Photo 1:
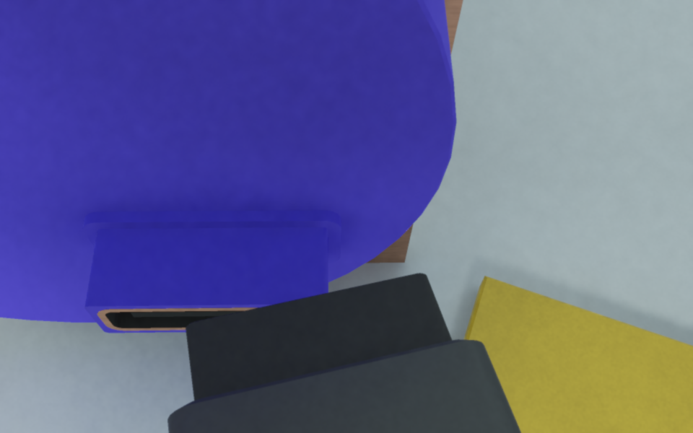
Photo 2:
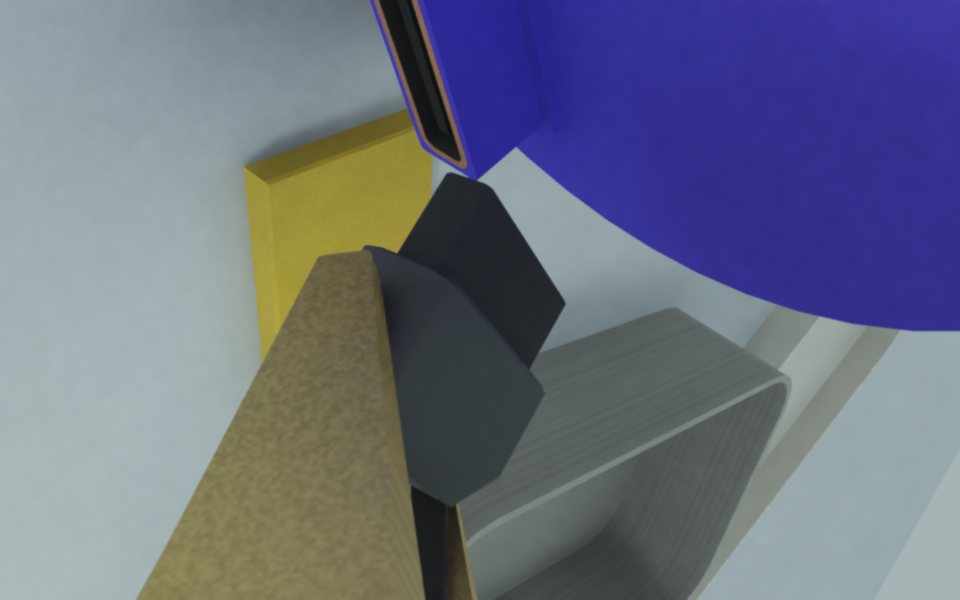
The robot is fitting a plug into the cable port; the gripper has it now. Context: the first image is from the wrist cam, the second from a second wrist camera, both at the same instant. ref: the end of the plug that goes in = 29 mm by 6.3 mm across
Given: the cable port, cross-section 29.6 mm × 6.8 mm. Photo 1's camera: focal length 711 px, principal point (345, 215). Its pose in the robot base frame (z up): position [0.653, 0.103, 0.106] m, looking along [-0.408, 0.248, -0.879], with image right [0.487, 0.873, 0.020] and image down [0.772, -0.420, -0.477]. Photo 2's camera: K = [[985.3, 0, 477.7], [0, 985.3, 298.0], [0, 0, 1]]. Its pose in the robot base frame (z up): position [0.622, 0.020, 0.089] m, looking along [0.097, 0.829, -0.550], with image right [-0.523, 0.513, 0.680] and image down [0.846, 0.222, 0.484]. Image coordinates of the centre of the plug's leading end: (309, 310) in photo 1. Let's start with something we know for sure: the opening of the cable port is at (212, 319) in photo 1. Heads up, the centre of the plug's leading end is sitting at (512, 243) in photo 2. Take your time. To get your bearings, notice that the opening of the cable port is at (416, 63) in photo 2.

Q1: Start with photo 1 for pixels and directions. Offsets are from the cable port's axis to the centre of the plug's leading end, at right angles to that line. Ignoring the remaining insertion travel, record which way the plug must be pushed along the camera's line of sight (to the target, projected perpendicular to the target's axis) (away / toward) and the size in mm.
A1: Away, 19 mm
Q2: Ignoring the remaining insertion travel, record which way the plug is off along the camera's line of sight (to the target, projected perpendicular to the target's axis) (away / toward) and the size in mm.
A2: Toward, 19 mm
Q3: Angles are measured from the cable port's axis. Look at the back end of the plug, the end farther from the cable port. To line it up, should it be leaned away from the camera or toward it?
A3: Away
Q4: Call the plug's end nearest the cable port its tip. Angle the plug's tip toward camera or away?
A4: toward
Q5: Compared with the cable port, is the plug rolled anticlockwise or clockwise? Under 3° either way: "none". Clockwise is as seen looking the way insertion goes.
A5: none
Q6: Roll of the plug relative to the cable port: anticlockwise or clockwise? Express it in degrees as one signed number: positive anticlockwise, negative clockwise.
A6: +1
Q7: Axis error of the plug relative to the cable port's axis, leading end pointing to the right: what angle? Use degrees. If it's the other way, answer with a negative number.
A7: -11
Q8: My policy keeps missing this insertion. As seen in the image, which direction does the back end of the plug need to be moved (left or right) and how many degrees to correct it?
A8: Left, 11 degrees
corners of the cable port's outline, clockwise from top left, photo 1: (102, 311), (313, 309), (314, 325), (115, 328)
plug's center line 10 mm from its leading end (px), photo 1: (328, 384)
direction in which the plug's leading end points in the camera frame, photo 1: [-0.24, -0.74, 0.62]
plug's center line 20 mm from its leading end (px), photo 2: (425, 391)
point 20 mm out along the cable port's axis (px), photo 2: (285, 167)
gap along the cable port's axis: 6 mm
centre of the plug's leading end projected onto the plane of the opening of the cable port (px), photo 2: (544, 213)
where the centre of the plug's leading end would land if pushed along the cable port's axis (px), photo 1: (310, 267)
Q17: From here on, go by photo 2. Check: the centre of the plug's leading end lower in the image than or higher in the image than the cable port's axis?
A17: lower
